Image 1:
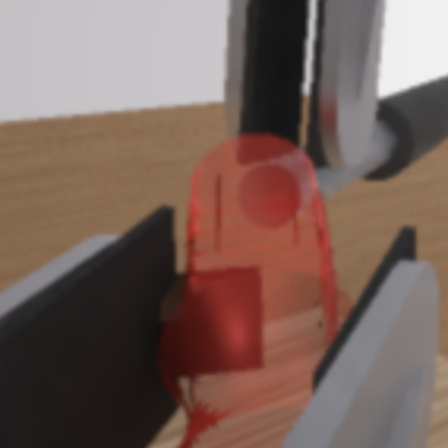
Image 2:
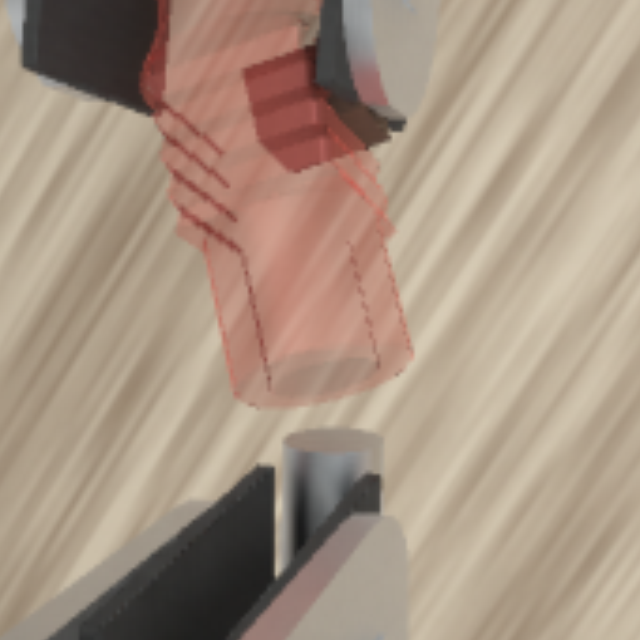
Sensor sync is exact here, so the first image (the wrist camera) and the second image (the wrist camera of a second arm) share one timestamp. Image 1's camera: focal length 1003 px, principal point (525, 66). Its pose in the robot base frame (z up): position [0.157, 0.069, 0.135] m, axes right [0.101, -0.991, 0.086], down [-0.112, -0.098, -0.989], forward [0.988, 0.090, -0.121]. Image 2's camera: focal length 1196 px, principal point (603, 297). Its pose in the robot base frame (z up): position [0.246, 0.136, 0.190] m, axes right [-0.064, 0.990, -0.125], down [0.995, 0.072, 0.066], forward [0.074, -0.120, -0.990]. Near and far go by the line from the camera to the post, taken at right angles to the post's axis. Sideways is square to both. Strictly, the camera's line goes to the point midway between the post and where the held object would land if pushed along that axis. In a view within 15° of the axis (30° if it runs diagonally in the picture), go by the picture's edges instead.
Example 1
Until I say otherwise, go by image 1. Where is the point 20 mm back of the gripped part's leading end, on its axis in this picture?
(261, 307)

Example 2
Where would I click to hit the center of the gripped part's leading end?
(254, 185)

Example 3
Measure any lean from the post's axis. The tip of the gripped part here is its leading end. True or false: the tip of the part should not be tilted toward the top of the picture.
True

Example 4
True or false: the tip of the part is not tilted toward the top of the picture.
False

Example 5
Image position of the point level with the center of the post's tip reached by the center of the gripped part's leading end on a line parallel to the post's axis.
(270, 177)

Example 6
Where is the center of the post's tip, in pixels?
(269, 196)

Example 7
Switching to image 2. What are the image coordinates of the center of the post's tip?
(334, 439)

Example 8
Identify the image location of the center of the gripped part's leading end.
(326, 378)

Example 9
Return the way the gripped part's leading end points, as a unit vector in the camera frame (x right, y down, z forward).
[0.28, 0.91, -0.30]

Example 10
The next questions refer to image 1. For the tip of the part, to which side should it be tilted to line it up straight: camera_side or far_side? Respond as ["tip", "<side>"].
["tip", "camera_side"]

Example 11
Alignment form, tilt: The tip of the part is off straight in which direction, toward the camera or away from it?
The tip is off straight by 9° away from the camera.

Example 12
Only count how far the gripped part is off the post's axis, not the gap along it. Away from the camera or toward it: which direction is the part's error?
Toward the camera.

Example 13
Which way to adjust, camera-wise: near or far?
Far.

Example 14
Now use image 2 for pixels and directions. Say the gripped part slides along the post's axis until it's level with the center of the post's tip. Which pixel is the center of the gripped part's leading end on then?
(324, 446)
